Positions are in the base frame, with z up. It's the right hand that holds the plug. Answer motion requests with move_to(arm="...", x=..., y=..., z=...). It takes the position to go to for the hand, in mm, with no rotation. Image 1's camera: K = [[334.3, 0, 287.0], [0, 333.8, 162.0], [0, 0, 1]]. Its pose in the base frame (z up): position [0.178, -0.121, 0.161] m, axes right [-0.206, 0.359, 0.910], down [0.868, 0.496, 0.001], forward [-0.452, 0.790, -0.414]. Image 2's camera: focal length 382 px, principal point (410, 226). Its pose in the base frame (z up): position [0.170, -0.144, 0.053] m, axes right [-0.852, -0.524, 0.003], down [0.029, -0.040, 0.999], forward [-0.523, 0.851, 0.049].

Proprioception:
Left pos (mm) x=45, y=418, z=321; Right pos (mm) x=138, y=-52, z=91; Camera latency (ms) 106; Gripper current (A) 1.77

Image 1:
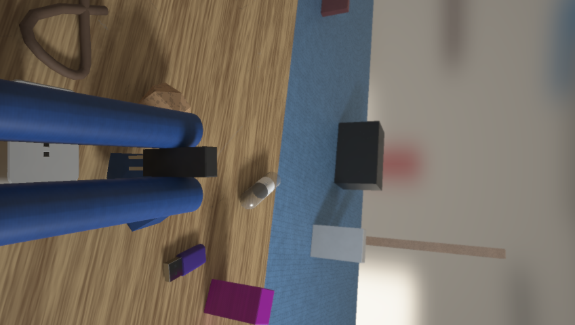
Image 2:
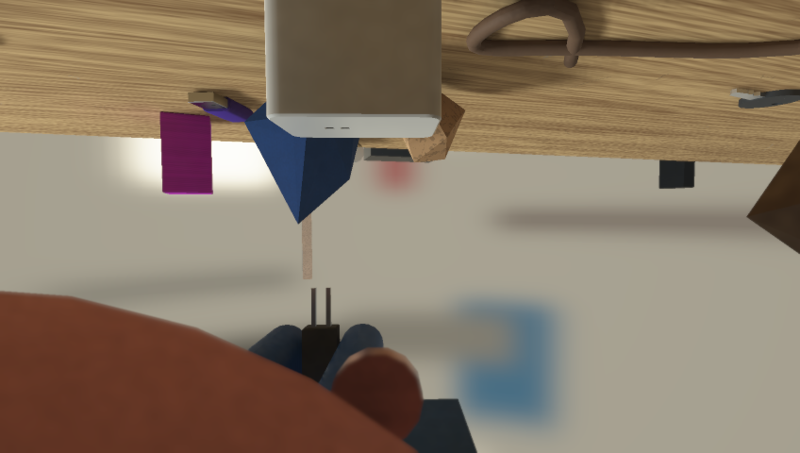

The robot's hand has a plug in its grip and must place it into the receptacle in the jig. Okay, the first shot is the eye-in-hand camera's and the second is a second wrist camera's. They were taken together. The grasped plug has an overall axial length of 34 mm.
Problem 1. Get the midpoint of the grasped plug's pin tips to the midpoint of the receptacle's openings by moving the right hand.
move_to(arm="right", x=135, y=-57, z=54)
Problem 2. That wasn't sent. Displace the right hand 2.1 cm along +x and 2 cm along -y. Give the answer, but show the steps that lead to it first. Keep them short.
Now at x=138, y=-52, z=91
Move by x=21, y=-20, z=0
x: 138 + 21 = 159
y: -52 - 20 = -72
z: 91 + 0 = 91
Answer: move_to(arm="right", x=159, y=-72, z=91)
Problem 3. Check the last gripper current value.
1.77 A
